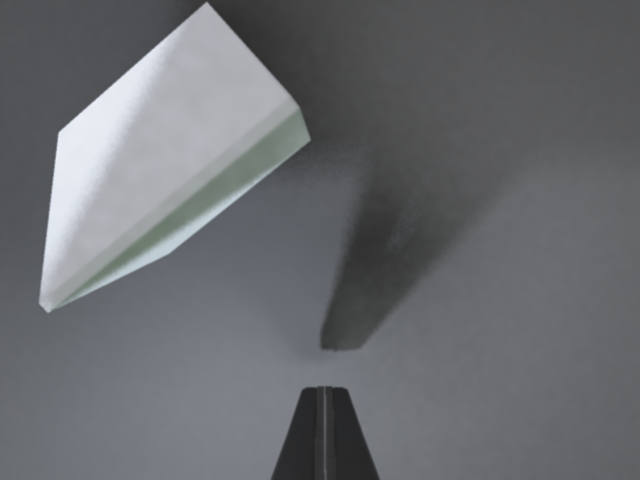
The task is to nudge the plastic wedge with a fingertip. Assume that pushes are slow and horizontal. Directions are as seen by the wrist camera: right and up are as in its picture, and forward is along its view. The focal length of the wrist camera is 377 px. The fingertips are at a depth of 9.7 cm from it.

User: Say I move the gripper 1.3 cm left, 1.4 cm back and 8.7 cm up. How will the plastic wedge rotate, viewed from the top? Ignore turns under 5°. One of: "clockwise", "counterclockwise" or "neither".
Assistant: counterclockwise

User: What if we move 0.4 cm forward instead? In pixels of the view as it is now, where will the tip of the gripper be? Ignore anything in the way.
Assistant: (324, 389)

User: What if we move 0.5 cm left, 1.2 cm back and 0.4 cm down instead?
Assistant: (302, 436)
